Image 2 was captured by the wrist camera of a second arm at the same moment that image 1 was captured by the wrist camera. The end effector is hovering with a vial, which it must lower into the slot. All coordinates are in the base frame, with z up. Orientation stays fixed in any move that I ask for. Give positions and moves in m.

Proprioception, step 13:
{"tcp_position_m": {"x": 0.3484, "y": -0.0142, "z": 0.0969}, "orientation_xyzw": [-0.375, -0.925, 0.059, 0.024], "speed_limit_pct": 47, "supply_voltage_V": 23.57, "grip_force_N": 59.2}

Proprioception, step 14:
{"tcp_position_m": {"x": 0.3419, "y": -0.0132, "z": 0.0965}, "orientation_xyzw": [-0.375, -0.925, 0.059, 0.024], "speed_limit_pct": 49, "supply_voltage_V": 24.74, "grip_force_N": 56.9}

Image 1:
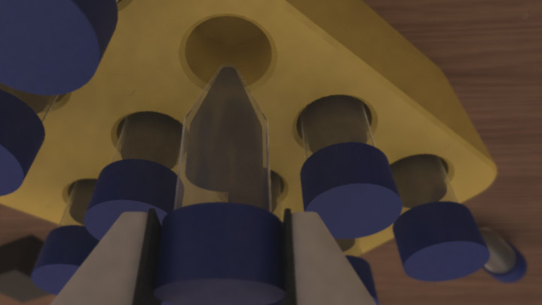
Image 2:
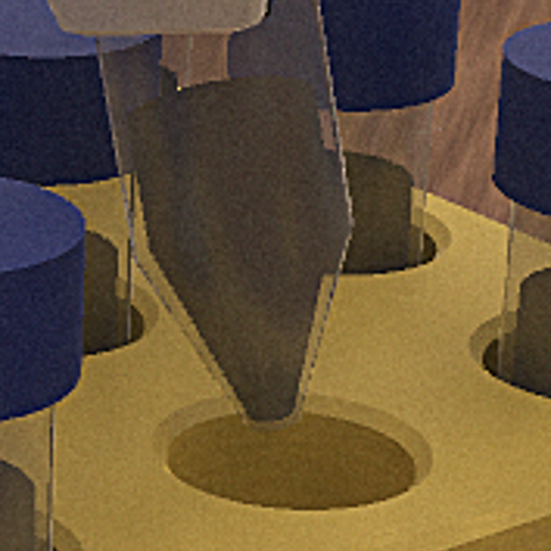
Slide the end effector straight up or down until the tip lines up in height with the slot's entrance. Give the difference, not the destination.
{"x": 0.0000, "y": 0.0000, "z": -0.0025}
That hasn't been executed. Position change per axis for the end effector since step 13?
{"x": -0.0065, "y": 0.0010, "z": -0.0004}
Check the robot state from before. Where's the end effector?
{"x": 0.3419, "y": -0.0132, "z": 0.0965}
